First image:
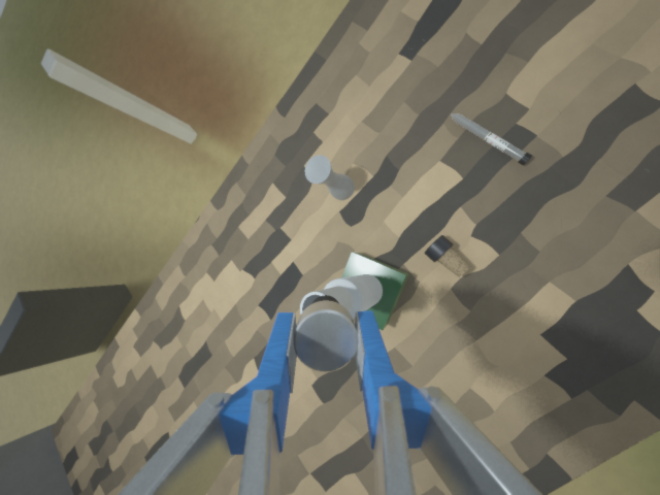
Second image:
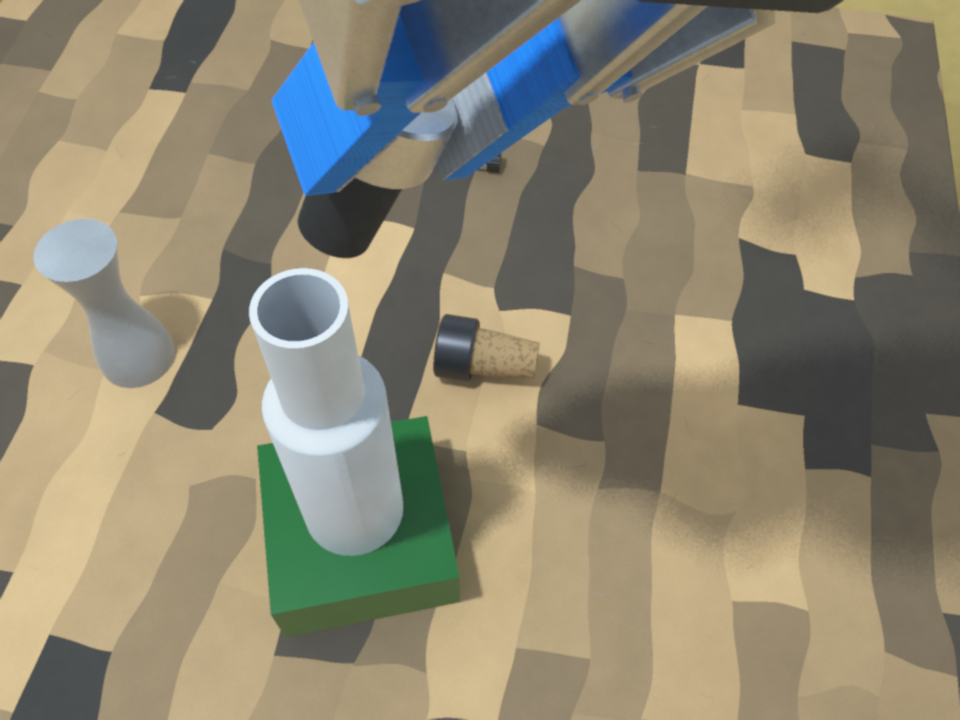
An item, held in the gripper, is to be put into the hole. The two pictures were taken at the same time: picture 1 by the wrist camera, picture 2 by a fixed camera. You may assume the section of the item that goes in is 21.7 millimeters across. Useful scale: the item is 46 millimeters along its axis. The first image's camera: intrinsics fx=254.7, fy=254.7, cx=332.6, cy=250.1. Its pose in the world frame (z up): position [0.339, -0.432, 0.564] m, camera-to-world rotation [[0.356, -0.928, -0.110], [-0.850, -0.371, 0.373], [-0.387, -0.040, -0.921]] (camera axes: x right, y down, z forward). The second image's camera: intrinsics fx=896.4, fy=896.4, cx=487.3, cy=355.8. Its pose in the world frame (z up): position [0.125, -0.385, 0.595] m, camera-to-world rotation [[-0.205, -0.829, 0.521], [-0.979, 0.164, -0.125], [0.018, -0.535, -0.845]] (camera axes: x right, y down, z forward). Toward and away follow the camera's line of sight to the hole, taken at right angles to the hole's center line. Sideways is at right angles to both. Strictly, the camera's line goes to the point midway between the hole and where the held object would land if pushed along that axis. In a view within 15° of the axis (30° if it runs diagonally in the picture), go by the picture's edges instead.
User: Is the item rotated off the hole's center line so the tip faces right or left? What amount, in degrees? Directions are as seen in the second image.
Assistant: 26° left
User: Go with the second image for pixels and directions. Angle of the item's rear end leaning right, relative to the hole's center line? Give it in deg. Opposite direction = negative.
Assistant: 26
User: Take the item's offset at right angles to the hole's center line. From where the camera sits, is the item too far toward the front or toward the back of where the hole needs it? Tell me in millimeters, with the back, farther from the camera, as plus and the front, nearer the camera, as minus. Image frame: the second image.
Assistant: +9.0 mm
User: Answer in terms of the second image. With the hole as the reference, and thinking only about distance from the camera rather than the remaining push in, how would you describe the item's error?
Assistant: Further from the camera than the target
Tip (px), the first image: [325, 310]
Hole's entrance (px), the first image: [315, 310]
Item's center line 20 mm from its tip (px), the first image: [325, 321]
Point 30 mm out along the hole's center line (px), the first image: [294, 318]
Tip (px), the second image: [334, 229]
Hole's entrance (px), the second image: [298, 307]
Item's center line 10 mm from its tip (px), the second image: [346, 203]
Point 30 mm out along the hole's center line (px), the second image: [279, 235]
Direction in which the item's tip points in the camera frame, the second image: [-0.43, 0.59, 0.69]
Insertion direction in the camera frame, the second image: [-0.02, 0.54, 0.84]
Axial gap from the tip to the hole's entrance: 17.6 mm
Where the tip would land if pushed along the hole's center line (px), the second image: [342, 271]
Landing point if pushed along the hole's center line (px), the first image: [335, 305]
